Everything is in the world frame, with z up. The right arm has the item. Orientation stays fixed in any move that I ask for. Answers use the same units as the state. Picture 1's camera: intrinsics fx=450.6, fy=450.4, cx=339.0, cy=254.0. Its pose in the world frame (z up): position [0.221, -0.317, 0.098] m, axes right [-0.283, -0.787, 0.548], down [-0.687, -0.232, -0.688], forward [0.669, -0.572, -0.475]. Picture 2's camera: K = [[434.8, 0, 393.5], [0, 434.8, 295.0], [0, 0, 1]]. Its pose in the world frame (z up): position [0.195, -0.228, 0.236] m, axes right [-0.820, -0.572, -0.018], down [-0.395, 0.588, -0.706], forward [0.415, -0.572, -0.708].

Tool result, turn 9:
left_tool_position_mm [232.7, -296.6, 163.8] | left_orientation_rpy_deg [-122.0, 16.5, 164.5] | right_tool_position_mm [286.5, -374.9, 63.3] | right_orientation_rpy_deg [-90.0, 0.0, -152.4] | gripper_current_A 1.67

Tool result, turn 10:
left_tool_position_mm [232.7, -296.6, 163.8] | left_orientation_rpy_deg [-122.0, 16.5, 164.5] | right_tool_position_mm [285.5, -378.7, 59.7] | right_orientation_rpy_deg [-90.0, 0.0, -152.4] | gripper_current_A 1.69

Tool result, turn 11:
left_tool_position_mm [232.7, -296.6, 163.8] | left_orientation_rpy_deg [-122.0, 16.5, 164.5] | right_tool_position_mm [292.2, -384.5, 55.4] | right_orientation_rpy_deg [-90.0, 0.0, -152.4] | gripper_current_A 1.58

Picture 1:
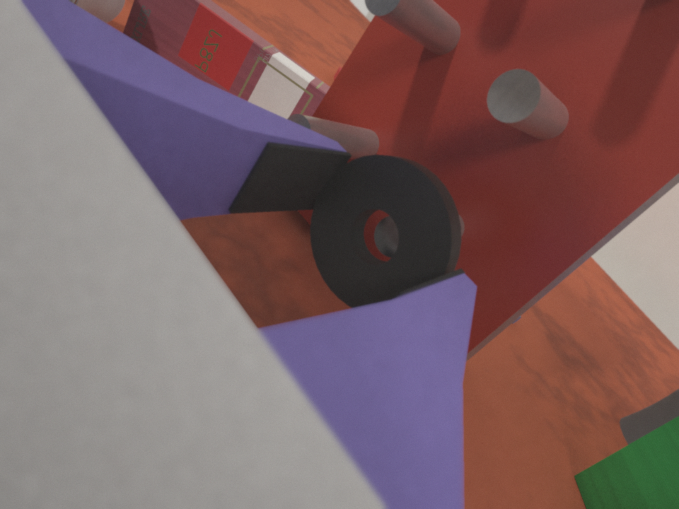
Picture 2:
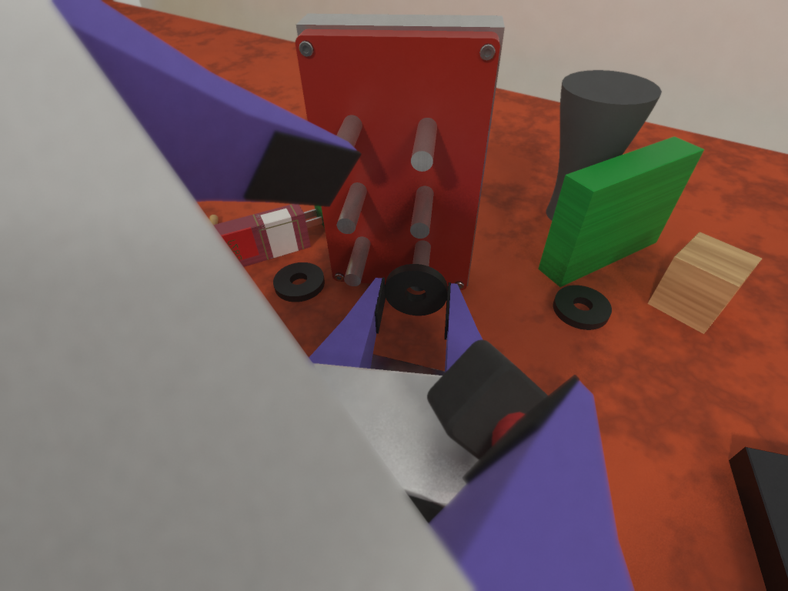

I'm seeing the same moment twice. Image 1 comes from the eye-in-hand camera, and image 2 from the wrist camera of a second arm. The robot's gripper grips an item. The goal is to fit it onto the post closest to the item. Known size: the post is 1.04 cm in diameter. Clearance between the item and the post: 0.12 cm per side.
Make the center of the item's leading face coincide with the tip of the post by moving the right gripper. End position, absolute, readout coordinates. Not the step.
[292.3, -386.6, 55.4]
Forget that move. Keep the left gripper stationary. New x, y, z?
[232.7, -296.6, 163.8]
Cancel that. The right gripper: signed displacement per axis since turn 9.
[5.7, -9.6, -7.9]
